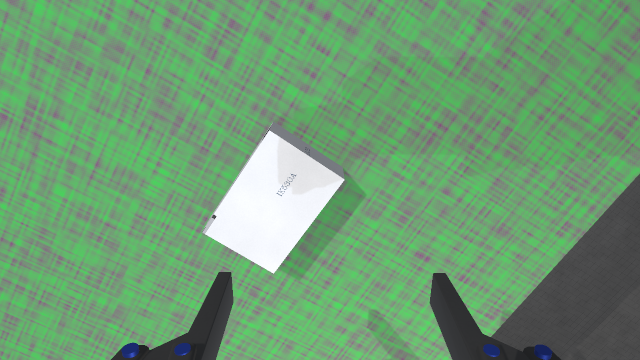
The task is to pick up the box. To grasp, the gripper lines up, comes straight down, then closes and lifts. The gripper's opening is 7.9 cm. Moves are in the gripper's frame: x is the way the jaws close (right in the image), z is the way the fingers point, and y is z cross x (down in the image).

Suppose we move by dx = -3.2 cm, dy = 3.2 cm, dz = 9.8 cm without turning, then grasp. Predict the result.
It slips out as the fingers close.

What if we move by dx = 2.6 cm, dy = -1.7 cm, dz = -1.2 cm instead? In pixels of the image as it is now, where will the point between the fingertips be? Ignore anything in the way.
(406, 267)

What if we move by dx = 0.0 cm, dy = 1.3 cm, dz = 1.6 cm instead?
(330, 292)

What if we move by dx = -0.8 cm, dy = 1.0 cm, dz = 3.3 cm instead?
(313, 264)

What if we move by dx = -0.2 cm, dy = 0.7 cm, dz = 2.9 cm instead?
(326, 263)

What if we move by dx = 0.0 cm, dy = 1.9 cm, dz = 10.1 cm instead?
(326, 220)

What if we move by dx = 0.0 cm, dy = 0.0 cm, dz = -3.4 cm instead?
(335, 349)

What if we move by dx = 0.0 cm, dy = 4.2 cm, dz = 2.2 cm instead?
(329, 334)

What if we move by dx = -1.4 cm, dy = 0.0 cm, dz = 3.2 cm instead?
(300, 248)
